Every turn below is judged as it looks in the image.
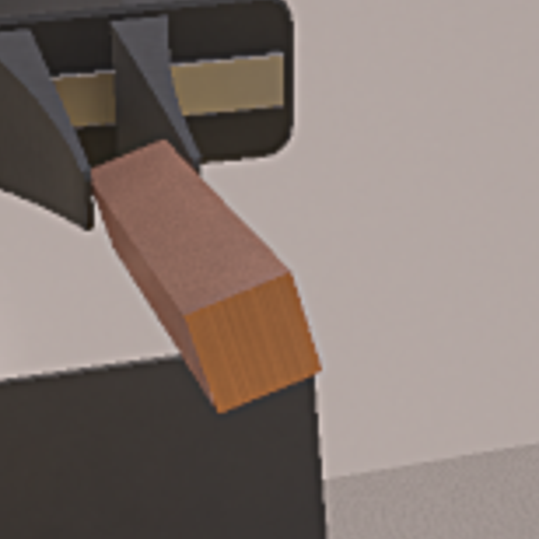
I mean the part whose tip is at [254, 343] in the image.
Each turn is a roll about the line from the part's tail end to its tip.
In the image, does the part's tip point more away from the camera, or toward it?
Toward
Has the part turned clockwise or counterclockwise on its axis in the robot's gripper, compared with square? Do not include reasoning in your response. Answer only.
Counterclockwise
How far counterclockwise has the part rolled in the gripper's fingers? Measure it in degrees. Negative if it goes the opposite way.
16
